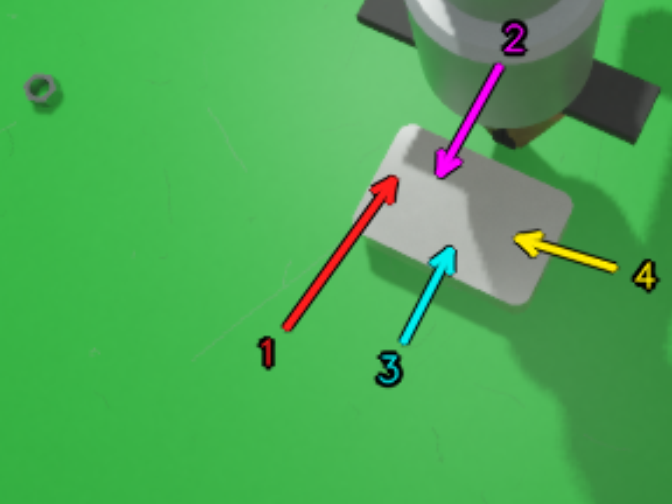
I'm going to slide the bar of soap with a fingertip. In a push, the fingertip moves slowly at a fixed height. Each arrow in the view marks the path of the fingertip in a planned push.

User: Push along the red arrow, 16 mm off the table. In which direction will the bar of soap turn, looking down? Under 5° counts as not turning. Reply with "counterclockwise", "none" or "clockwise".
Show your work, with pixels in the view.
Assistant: The push goes from (287, 327) to (392, 180).
In the view, it goes mostly up.
The center of mass is at (464, 220).
The push's line passes left of the center of mass.
Pushing up, left of the center of mass, turns it clockwise.
Answer: clockwise
